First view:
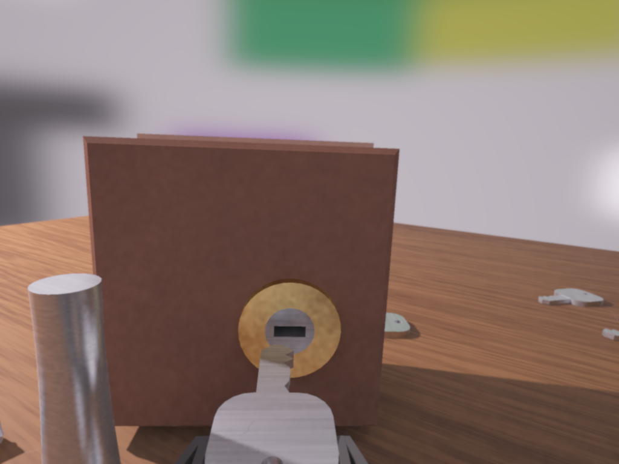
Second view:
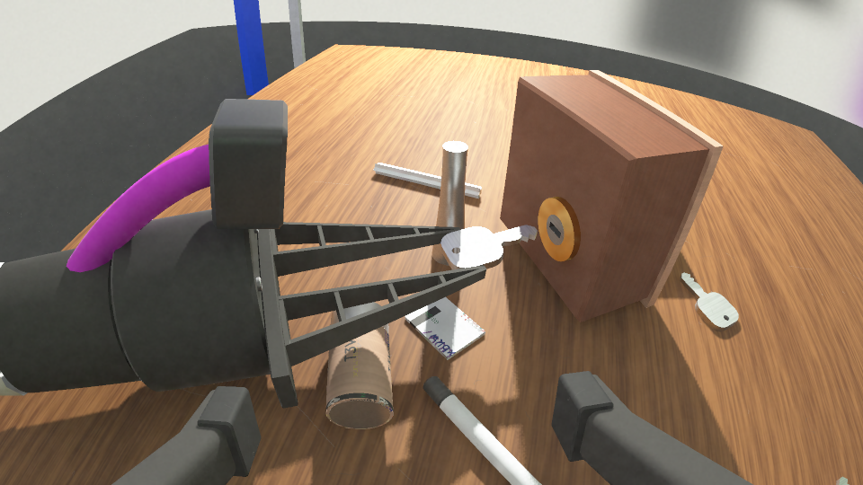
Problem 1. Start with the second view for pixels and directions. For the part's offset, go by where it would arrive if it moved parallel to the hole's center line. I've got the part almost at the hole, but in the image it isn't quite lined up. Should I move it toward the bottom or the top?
bottom
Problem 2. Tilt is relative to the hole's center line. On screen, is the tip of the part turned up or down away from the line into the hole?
up
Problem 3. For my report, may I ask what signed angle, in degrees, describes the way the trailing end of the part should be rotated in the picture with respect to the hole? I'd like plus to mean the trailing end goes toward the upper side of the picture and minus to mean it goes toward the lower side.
+3.1°
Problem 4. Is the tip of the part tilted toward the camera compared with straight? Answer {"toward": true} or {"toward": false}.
{"toward": true}
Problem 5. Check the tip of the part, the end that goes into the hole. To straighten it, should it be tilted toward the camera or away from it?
Away from it
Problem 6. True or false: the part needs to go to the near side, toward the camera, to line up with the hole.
True
